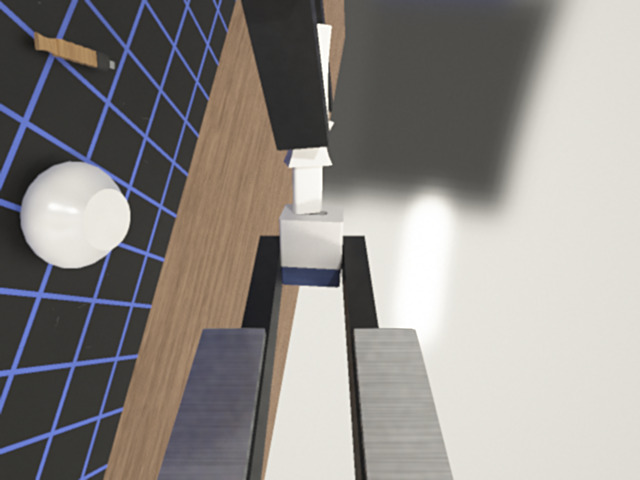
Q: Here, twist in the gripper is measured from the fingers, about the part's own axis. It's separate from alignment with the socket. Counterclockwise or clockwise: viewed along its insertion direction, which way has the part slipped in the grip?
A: It has slipped counterclockwise in the grip.

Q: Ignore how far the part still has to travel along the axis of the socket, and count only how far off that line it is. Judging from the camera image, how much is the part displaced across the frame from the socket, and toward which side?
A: 2.3 mm toward the left

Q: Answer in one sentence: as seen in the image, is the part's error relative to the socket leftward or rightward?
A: Its error is leftward.

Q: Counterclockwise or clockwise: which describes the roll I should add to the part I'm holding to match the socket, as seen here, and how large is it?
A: Clockwise, 21°.

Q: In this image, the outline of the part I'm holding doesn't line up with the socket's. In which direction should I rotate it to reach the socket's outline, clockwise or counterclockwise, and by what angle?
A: Clockwise, 21°.

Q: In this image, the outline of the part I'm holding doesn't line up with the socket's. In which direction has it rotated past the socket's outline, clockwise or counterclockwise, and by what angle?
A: Counterclockwise, 21°.
